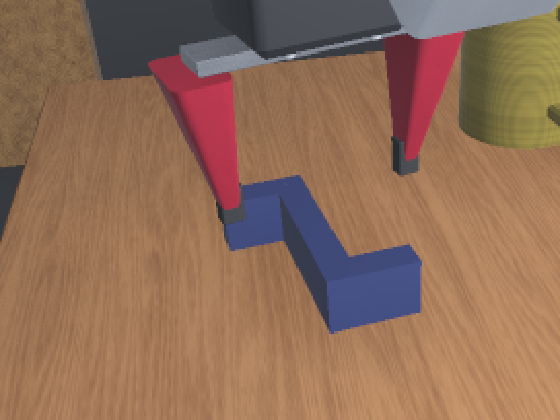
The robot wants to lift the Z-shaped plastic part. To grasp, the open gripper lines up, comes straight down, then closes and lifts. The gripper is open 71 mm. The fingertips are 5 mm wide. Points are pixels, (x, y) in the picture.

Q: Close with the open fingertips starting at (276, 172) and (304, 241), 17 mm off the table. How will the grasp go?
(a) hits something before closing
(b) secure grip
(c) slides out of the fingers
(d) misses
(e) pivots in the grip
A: a
